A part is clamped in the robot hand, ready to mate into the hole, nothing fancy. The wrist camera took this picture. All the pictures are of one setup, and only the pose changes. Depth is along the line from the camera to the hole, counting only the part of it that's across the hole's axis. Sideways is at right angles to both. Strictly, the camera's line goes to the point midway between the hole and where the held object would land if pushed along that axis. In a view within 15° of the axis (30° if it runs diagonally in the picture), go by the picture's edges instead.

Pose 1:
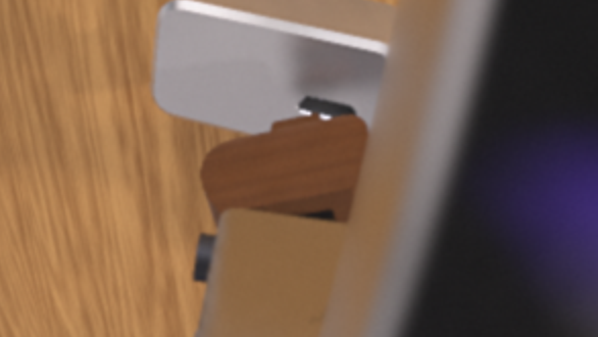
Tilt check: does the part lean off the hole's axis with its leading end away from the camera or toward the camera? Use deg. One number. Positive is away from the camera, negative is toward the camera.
4
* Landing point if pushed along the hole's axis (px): (305, 103)
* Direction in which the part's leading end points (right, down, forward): [0.04, -0.33, 0.94]

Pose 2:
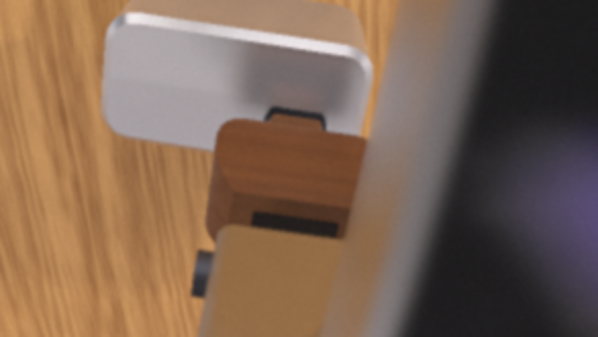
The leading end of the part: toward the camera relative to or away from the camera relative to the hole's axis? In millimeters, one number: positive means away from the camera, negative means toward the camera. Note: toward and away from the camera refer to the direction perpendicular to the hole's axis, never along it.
0.0
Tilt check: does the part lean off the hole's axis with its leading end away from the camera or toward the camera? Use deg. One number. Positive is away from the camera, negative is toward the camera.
0
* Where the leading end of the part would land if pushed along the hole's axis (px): (296, 118)
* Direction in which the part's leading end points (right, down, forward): [0.04, -0.33, 0.94]

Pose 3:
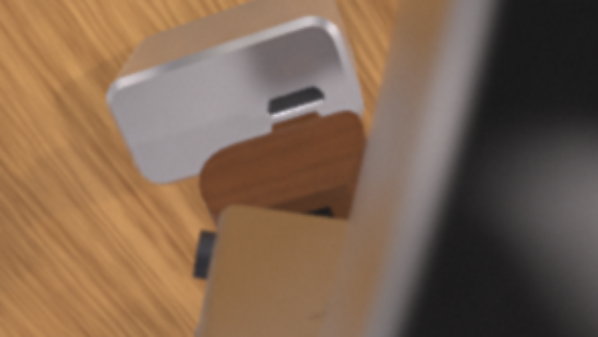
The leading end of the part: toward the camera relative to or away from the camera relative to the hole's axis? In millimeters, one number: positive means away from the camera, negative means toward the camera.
-0.2
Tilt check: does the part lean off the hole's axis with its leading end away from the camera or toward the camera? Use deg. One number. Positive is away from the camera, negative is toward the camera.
0
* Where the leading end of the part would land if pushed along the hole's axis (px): (296, 100)
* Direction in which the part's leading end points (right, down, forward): [0.04, -0.34, 0.94]

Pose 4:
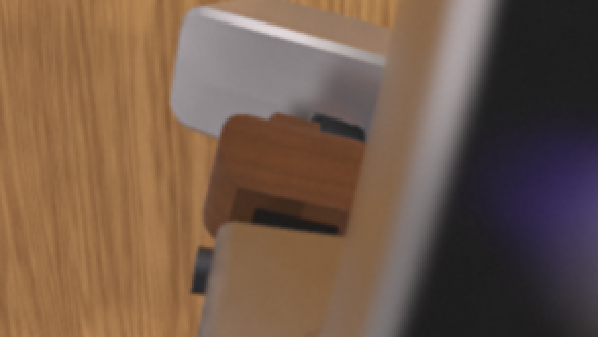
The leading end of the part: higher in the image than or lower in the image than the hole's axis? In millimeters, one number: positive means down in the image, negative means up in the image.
-1.2
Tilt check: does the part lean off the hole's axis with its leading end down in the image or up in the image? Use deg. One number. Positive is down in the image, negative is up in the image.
-10
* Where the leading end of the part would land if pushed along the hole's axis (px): (300, 119)
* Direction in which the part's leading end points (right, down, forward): [0.04, -0.33, 0.94]

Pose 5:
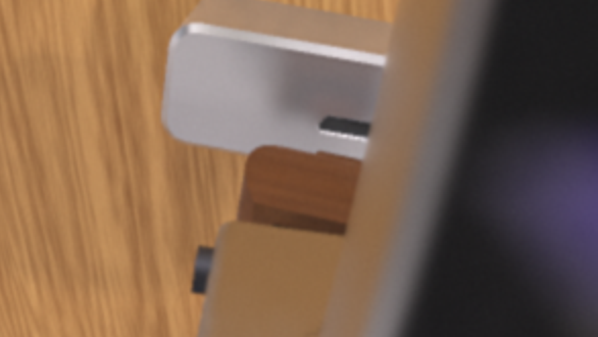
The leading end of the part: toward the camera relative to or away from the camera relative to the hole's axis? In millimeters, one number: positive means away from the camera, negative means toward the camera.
3.6
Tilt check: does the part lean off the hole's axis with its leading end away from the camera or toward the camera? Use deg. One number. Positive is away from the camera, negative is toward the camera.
6
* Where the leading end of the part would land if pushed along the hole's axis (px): (339, 142)
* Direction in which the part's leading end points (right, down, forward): [0.20, -0.21, 0.96]

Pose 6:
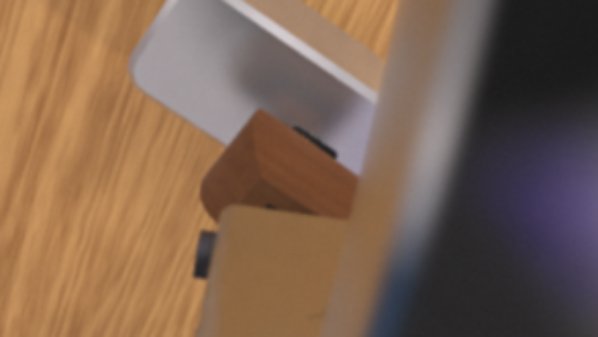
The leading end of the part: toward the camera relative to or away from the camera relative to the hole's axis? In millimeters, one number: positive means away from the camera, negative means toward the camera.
-2.4
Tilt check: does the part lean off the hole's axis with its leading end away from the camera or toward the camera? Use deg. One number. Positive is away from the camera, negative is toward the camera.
3
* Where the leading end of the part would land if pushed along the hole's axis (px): (296, 136)
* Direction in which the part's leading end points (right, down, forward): [0.04, -0.28, 0.96]

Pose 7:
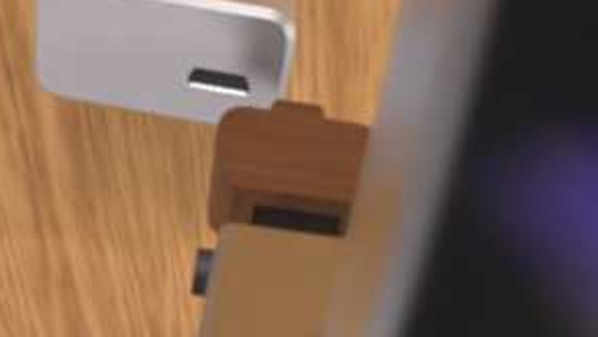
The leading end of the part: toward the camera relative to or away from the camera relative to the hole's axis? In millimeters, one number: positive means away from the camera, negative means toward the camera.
1.1
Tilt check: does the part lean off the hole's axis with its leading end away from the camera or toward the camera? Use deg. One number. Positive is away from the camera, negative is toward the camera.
0
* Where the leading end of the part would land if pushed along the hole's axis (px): (299, 97)
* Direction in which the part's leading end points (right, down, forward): [0.05, -0.38, 0.92]

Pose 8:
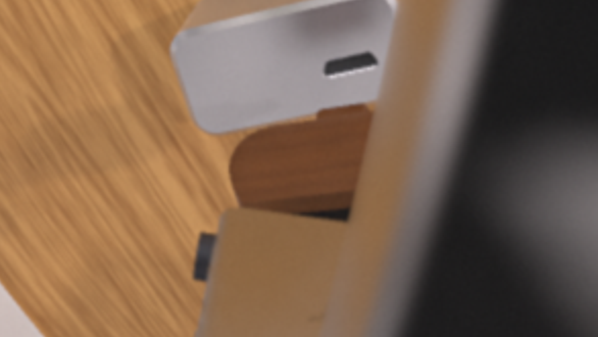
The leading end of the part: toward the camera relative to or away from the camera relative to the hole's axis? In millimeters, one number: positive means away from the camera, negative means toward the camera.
0.6
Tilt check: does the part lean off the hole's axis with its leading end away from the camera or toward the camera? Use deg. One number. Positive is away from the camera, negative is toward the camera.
-1
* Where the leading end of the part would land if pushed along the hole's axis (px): (342, 66)
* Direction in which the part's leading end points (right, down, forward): [0.20, -0.37, 0.91]
